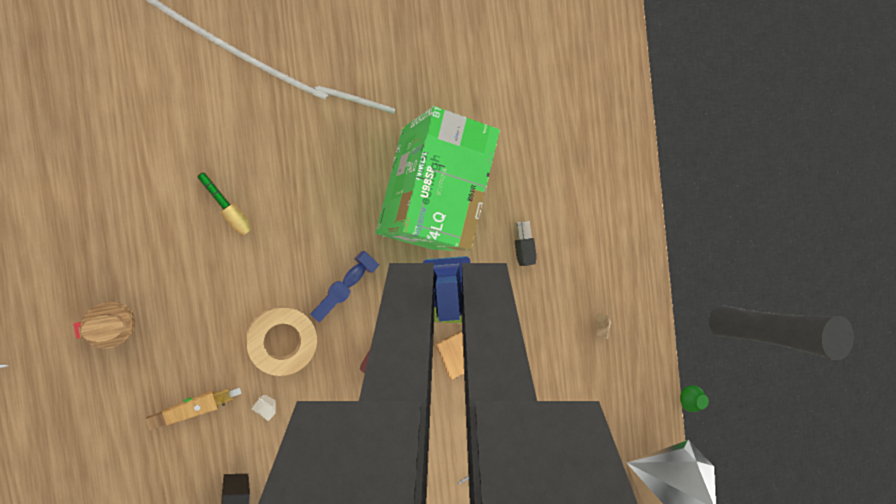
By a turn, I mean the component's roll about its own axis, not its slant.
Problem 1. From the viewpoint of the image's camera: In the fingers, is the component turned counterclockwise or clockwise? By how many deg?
4° counterclockwise

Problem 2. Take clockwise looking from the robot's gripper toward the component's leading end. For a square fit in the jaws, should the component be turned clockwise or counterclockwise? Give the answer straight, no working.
clockwise
